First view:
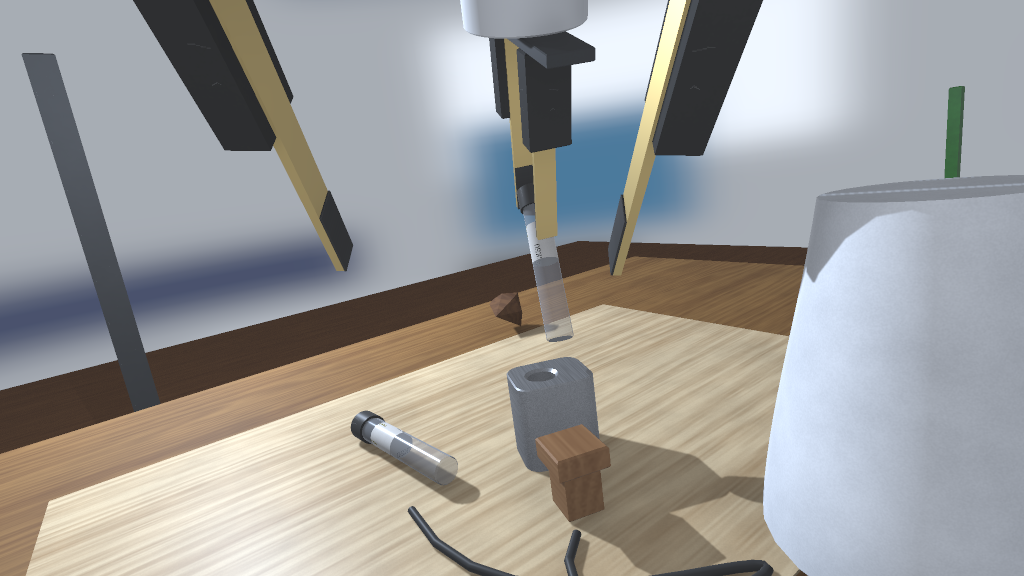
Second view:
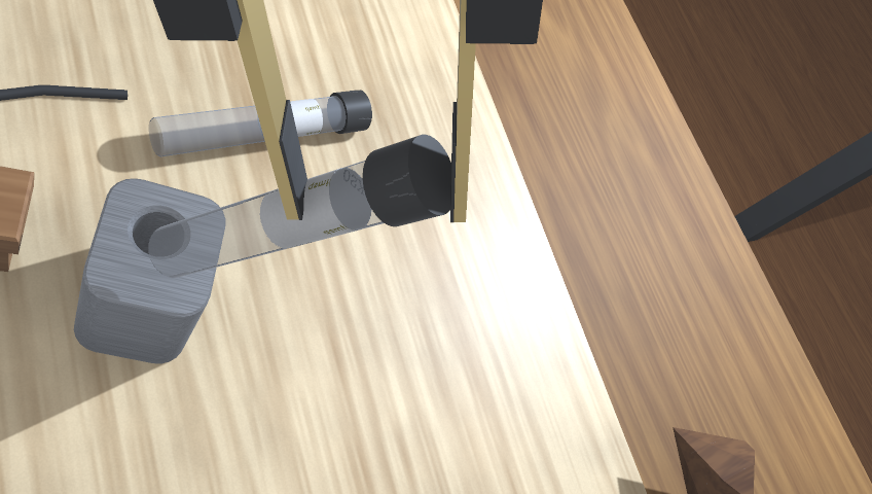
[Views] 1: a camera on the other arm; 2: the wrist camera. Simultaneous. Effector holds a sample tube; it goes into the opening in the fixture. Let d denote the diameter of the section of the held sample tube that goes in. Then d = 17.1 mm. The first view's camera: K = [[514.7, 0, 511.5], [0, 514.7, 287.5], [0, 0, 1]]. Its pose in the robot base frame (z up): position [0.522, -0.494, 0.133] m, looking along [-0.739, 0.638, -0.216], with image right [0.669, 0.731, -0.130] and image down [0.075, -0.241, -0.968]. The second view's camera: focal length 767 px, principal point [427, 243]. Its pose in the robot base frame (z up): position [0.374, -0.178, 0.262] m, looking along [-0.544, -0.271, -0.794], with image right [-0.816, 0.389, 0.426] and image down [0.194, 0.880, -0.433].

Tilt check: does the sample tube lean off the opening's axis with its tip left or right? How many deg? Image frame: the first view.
Right, 4°

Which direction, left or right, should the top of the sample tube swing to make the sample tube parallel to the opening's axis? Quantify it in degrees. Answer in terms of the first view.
Right, 4°
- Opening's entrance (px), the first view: [541, 374]
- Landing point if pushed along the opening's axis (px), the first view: [563, 367]

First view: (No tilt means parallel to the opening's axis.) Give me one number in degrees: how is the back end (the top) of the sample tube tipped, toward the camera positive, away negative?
-30°

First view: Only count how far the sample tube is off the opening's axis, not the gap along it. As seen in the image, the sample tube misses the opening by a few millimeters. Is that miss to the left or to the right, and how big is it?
To the right, 14.5 mm

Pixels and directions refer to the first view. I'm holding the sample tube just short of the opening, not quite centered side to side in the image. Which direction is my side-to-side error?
Rightward.
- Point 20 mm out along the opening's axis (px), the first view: [537, 343]
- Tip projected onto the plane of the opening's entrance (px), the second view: [160, 275]
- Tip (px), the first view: [560, 338]
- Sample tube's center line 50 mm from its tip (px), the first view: [546, 264]
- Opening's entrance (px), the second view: [159, 231]
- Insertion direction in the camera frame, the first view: [0.13, 0.97, 0.22]

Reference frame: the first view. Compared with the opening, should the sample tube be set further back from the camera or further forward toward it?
Further forward

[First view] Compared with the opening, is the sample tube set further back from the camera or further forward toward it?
Further back
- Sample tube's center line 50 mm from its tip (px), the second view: [278, 220]
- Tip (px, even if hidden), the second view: [169, 252]
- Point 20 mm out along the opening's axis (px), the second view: [168, 204]
